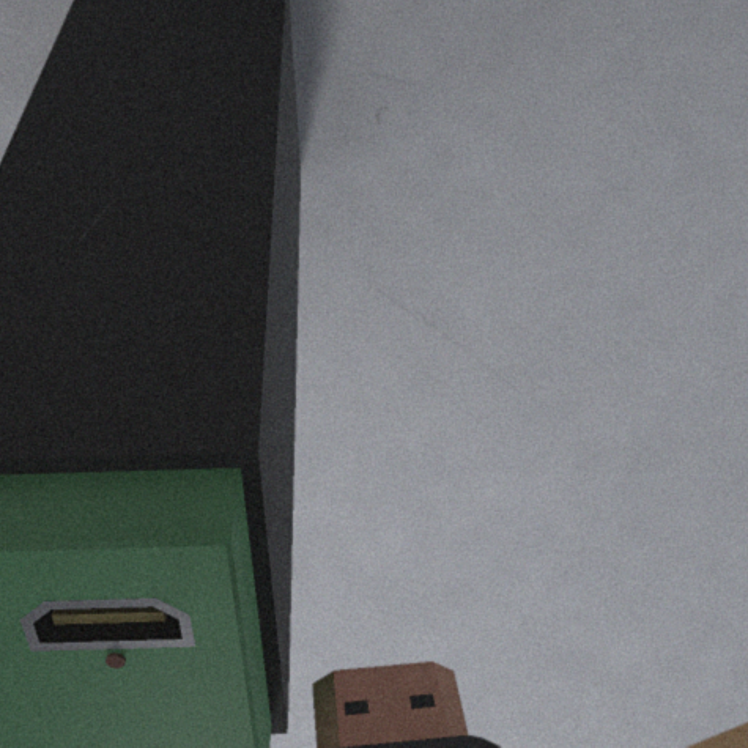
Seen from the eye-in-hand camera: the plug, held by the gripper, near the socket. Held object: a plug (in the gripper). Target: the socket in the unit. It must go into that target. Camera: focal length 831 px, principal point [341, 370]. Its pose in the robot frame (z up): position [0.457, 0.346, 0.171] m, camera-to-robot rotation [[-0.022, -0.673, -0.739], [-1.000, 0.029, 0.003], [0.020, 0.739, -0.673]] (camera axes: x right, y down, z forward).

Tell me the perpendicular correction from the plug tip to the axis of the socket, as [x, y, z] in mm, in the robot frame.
[4.1, 27.4, -1.0]
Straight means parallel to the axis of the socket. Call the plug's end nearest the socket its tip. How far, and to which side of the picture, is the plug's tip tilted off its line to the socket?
4.9° to the left
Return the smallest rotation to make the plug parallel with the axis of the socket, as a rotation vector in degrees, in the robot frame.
[-4, 3, 1]
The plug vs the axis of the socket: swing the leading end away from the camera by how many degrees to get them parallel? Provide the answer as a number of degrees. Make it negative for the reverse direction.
+2.7
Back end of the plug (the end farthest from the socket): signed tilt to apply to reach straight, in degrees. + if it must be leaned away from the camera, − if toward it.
-2.7°
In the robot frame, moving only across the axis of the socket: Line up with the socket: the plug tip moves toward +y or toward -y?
+y
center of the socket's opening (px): [106, 624]
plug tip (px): [383, 677]
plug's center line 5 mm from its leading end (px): [390, 725]
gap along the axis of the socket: 4.0 mm
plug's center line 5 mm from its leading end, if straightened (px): [385, 723]
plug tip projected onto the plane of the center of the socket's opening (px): [380, 644]
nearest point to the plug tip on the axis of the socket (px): [97, 658]
